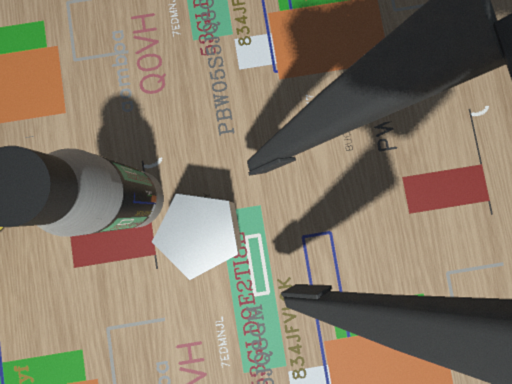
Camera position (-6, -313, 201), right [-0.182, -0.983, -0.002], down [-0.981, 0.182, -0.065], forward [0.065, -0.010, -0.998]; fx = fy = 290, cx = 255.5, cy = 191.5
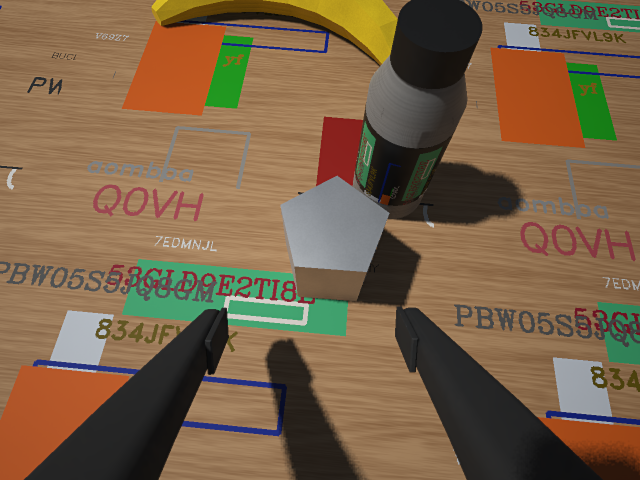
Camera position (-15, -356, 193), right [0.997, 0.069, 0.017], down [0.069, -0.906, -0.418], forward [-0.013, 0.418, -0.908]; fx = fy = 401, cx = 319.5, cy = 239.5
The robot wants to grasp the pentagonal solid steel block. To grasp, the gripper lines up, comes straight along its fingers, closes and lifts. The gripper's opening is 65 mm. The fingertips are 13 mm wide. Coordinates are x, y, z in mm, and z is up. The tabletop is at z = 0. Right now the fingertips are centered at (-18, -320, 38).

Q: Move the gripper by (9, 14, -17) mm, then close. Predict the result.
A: The fingers miss it, and close on air.
